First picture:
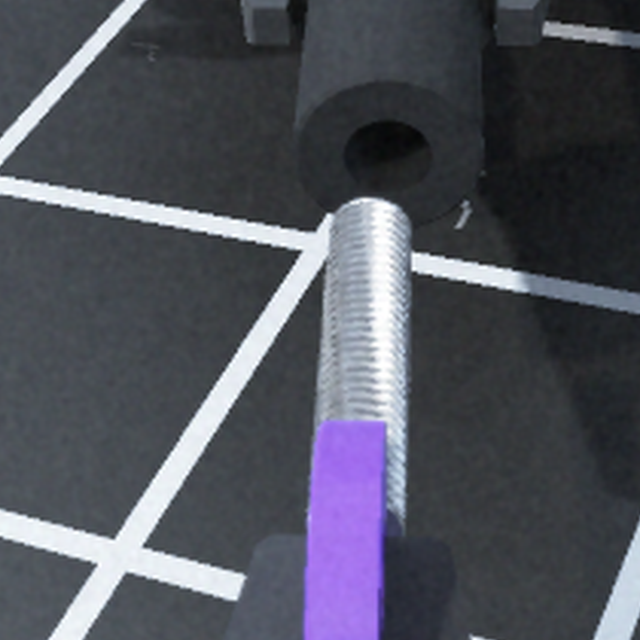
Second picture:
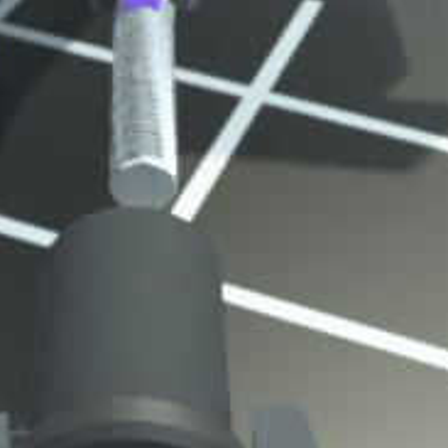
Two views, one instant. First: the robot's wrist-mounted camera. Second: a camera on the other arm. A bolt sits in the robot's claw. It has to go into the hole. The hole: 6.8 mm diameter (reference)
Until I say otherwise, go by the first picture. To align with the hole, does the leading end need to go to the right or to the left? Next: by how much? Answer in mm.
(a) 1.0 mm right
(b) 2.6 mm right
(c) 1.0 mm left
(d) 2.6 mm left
a
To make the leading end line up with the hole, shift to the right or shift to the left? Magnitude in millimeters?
1.0 mm right
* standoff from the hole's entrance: 10.0 mm
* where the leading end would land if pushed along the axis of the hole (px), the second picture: (143, 264)
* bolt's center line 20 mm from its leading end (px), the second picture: (143, 58)
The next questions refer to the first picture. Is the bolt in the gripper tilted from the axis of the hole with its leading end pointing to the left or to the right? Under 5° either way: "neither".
neither
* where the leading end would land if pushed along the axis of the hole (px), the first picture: (374, 148)
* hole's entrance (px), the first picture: (387, 157)
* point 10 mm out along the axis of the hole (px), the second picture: (132, 194)
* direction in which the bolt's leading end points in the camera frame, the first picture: [0.04, -0.58, 0.82]
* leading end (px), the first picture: (370, 229)
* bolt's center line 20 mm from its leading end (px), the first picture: (361, 425)
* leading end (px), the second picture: (143, 187)
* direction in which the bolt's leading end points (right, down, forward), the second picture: [-0.01, 0.59, -0.81]
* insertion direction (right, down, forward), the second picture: [-0.01, 0.59, -0.81]
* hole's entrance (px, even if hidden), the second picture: (131, 272)
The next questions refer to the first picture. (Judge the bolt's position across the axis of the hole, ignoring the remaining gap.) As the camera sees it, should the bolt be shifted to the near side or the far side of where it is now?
the far side
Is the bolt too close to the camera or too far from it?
Too close
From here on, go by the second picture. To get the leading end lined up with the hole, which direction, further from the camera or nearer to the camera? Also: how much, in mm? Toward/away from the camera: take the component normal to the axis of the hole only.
0.8 mm further
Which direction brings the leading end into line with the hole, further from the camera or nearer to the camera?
further
